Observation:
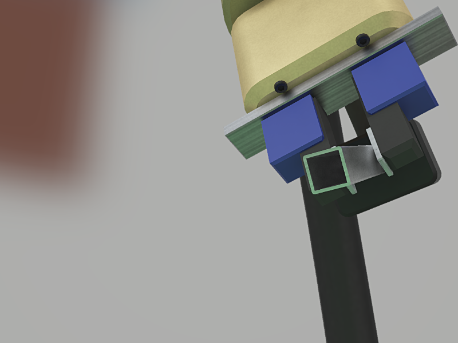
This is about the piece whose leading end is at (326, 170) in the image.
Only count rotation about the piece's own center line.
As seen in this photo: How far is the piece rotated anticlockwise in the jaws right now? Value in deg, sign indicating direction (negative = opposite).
-12
